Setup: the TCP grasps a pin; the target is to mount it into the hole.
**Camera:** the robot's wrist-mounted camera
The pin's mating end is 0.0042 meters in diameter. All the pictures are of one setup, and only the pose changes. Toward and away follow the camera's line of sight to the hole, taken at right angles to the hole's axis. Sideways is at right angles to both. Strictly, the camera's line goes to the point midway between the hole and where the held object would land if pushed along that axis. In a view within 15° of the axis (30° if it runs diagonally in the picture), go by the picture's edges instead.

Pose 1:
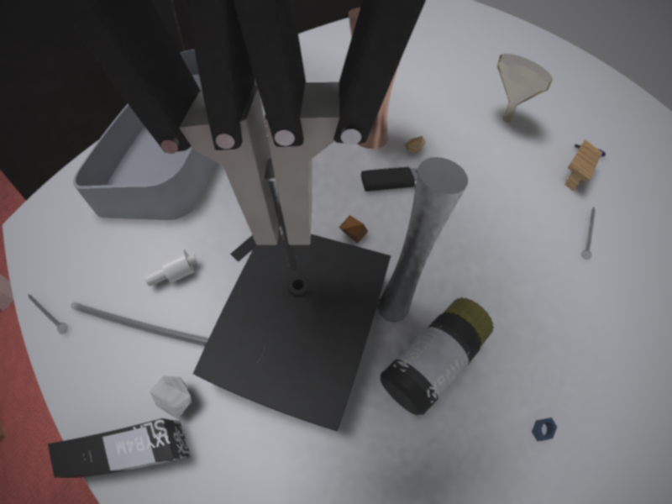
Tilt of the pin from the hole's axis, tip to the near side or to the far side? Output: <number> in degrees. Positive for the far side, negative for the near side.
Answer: 0
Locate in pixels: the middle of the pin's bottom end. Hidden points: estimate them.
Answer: [294, 270]

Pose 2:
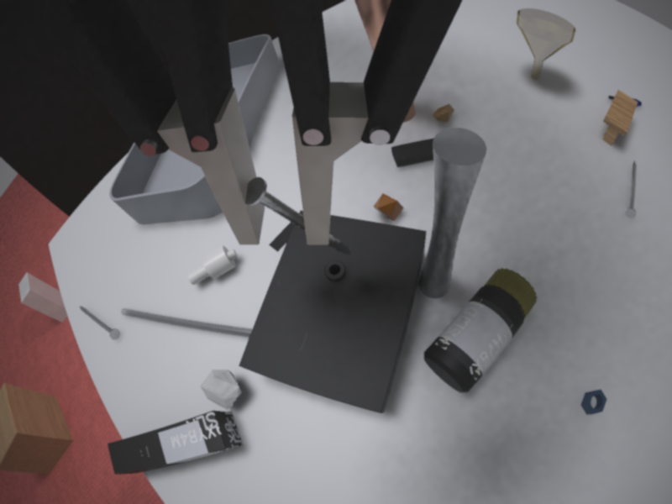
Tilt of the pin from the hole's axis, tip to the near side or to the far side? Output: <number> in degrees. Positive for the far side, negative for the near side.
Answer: 1
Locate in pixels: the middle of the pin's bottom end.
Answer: [350, 253]

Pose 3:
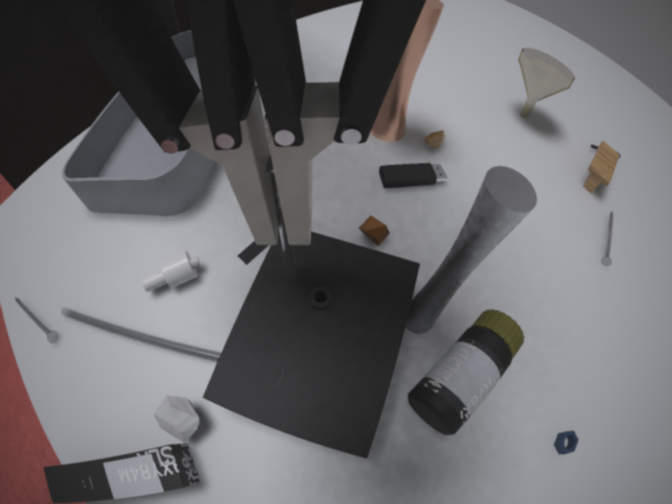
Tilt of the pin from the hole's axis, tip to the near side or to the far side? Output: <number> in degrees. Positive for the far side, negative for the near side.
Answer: -9
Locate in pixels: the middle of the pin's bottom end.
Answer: [292, 278]

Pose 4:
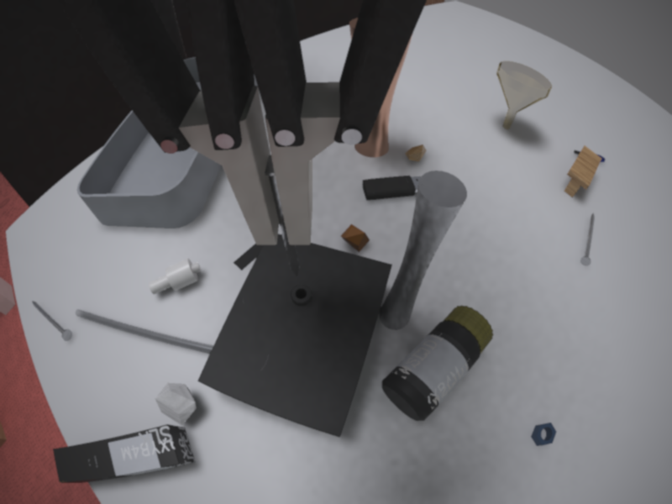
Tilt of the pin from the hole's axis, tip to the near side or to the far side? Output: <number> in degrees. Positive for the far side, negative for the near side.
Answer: -3
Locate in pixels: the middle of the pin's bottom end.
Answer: [296, 275]

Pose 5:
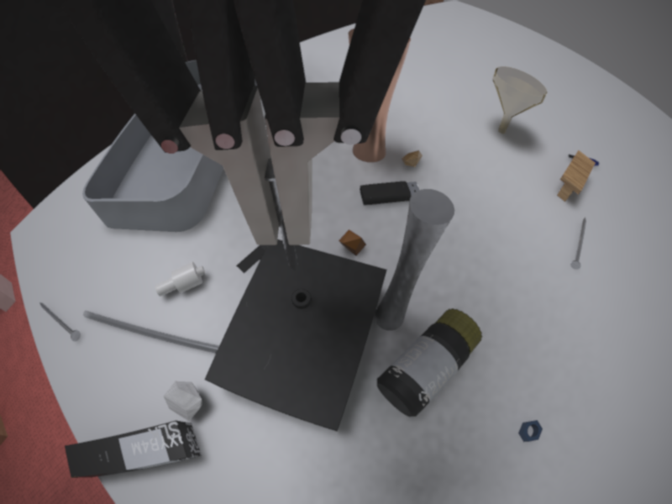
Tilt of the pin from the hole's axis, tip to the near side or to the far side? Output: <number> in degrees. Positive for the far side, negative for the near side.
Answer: 0
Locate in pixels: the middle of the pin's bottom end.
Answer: [294, 270]

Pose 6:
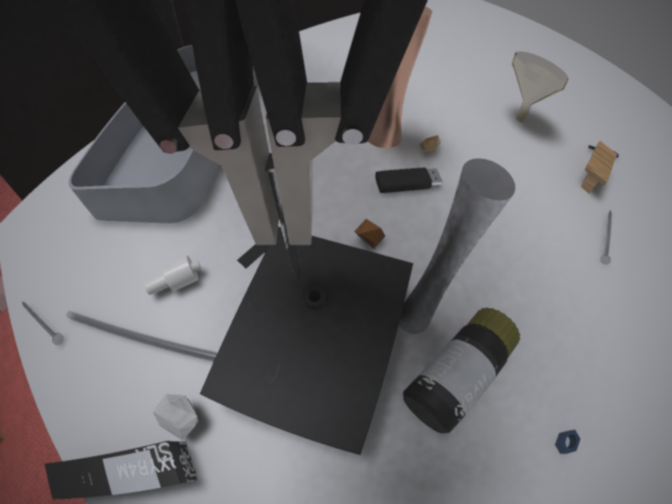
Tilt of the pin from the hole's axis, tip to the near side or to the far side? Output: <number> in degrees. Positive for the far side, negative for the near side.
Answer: -7
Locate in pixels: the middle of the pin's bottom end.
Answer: [299, 278]

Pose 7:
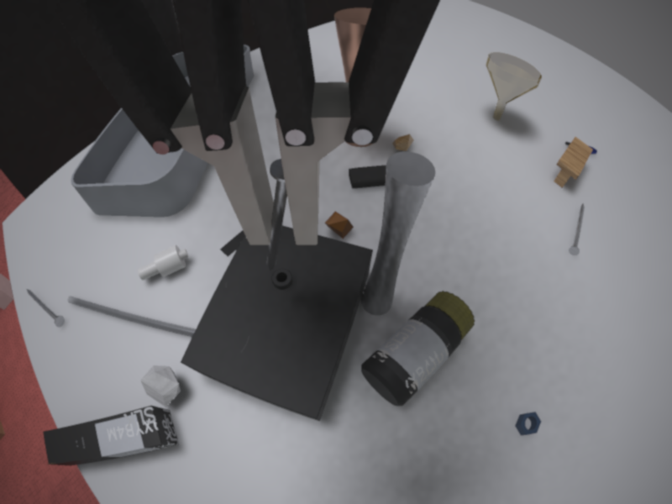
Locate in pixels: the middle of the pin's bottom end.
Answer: [270, 270]

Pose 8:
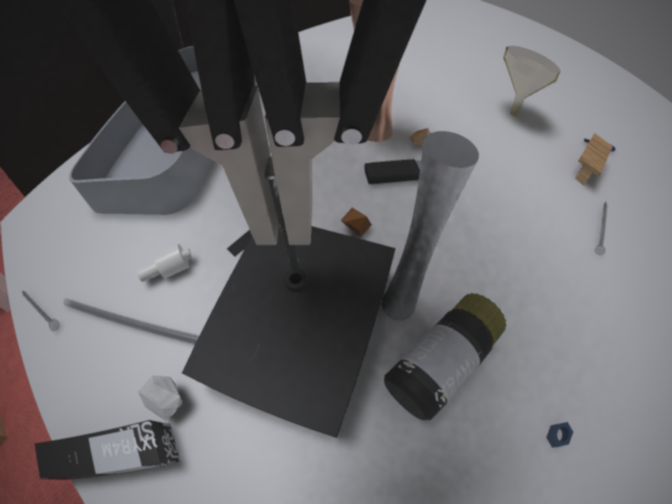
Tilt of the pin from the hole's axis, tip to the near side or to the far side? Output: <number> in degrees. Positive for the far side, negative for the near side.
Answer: -1
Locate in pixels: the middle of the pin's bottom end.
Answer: [296, 272]
